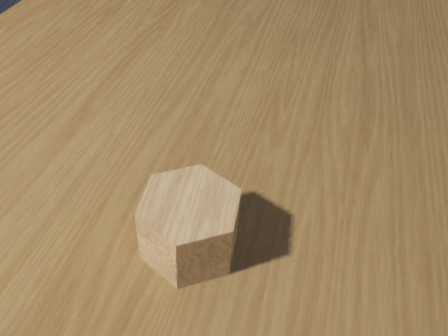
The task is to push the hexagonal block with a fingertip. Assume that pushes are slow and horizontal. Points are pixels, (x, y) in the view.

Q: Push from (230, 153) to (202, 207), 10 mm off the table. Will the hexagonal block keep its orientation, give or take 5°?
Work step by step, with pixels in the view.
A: In the view, it goes mostly down.
The center of mass is at (189, 224). Projected to the push's height, it's at (189, 231).
The push's line passes through the center of mass.
Pushing down, through the center of mass, slides it with almost no turn.
Answer: Yes
